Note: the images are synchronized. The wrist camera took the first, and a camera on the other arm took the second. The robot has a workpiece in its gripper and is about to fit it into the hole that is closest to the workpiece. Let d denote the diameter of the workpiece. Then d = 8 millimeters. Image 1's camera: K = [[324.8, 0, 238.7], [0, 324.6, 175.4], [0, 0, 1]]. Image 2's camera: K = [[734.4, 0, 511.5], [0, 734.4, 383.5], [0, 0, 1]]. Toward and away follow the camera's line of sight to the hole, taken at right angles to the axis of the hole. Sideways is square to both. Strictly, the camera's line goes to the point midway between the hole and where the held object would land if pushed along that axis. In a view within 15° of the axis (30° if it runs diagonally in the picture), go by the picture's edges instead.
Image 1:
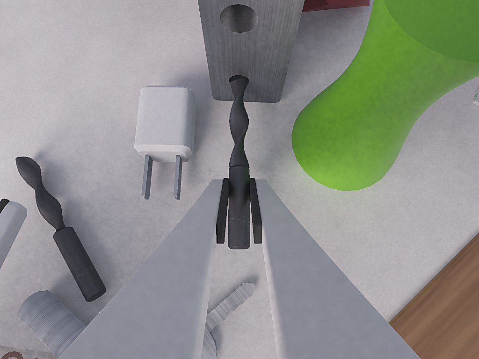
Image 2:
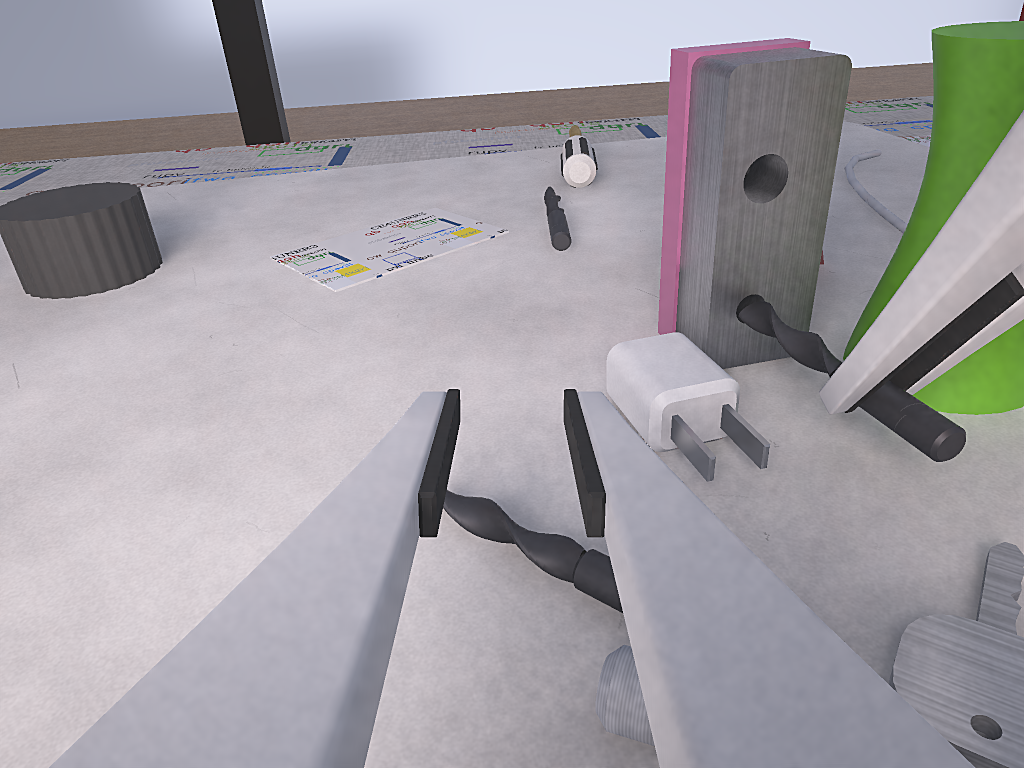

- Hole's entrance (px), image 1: (239, 81)
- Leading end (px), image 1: (239, 81)
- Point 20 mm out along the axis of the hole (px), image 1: (236, 124)
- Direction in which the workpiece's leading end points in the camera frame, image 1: [0.00, -0.96, 0.28]
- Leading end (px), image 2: (751, 309)
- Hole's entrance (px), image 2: (750, 309)
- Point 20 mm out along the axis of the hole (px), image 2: (792, 341)
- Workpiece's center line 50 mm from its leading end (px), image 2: (884, 400)
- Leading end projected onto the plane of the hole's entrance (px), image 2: (751, 309)
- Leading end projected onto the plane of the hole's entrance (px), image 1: (239, 81)

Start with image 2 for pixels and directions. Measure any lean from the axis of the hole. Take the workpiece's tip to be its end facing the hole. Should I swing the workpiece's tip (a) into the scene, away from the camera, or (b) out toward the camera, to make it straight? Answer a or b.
a

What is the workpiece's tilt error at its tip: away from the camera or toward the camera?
The tip is off by 2° toward the camera.

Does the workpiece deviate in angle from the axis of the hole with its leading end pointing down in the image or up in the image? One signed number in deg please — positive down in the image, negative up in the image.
2

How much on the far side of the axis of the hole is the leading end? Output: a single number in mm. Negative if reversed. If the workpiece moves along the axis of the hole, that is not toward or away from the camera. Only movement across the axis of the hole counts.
0.1
